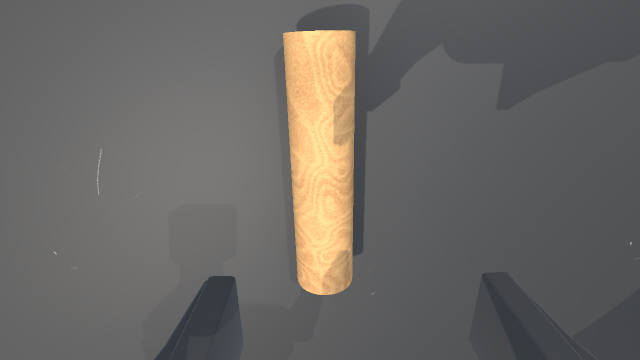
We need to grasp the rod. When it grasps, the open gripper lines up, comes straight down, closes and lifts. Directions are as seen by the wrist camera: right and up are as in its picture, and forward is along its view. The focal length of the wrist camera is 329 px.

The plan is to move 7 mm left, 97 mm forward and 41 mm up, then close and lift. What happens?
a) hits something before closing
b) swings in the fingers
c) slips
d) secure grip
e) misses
d

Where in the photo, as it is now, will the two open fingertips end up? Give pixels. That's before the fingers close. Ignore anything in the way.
(270, 170) and (381, 168)

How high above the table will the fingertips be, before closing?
18 mm

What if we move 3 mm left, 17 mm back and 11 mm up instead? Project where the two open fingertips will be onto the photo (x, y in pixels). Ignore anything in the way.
(208, 291) and (497, 287)

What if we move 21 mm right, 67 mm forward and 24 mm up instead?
(319, 203) and (452, 201)

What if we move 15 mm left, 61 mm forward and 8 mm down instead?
(239, 274) and (378, 272)

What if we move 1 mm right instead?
(242, 311) and (476, 308)
